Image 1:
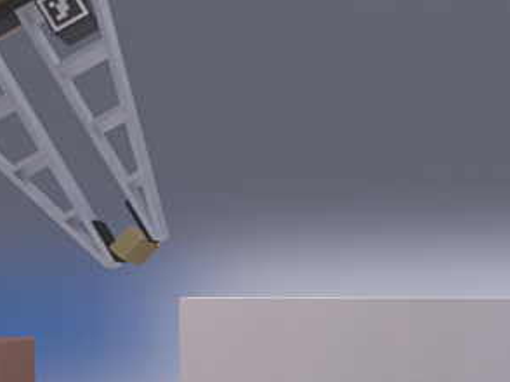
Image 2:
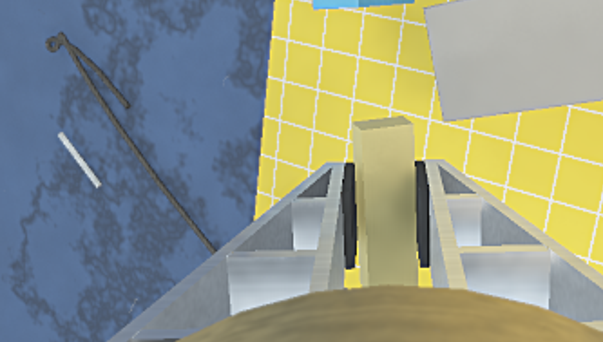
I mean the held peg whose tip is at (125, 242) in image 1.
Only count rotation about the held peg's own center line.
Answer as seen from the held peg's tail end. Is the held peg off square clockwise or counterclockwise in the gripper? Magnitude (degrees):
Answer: 18° clockwise
